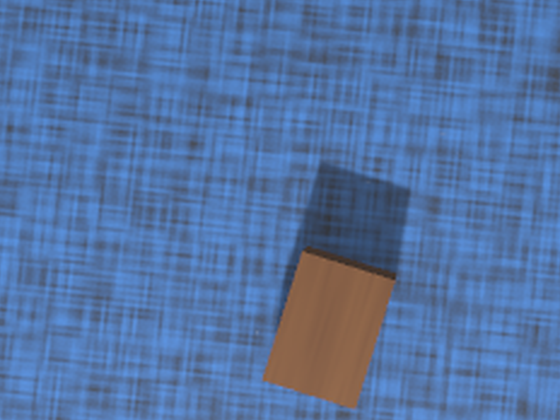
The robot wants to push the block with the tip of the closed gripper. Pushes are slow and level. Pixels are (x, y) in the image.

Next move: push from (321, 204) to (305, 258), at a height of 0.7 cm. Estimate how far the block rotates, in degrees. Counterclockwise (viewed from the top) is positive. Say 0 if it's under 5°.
10
